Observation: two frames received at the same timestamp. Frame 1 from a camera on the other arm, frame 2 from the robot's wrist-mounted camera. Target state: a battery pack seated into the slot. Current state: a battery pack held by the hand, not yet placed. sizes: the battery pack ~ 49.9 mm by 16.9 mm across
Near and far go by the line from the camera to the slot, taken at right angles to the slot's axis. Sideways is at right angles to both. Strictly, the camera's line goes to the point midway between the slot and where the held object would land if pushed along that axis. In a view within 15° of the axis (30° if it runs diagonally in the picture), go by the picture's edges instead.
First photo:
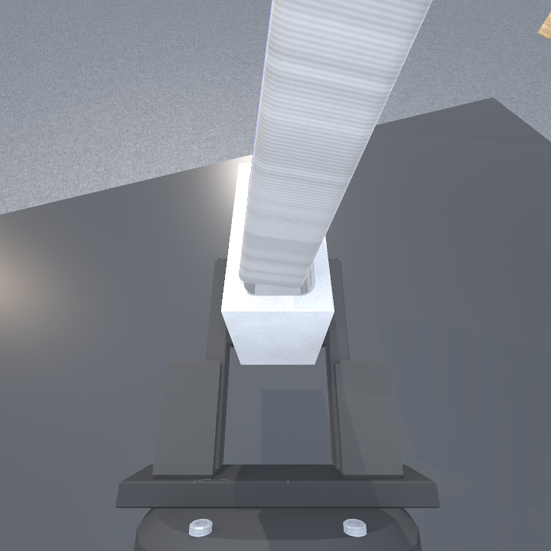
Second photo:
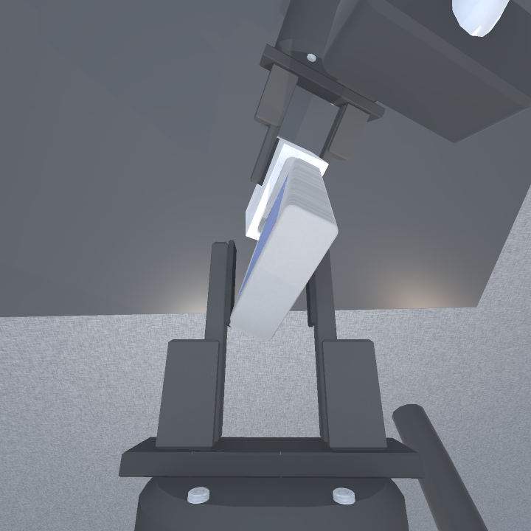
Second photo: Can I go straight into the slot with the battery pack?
No. Tilt the battery pack's rear end 9.0 degrees right and 6.1 degrees away from the camera, pivoting on its tip. Move the battery pack 3.2 mm left and 1.0 mm away from the camera. Then push it straight in.
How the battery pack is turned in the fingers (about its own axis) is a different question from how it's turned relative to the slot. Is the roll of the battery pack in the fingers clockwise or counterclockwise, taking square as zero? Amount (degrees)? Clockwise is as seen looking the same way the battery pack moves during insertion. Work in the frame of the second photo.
Clockwise, 24.5 degrees
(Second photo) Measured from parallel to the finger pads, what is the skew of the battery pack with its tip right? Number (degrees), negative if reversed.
6.2
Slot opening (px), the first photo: [277, 222]
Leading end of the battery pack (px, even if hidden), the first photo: [273, 218]
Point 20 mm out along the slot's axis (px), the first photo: [277, 170]
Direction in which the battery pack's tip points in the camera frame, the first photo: [-0.18, 0.58, 0.79]
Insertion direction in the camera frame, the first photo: [0.00, 0.56, 0.83]
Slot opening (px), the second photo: [285, 202]
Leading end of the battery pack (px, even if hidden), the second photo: [290, 200]
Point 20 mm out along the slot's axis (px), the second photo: [289, 212]
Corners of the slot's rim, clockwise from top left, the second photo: [288, 156], [317, 169], [281, 241], [256, 232]
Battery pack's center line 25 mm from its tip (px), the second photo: [288, 213]
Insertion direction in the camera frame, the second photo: [-0.07, -0.49, 0.87]
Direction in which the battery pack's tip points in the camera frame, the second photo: [0.11, -0.47, 0.88]
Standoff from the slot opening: 5.0 mm
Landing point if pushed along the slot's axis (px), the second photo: [288, 198]
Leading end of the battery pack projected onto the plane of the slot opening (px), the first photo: [273, 229]
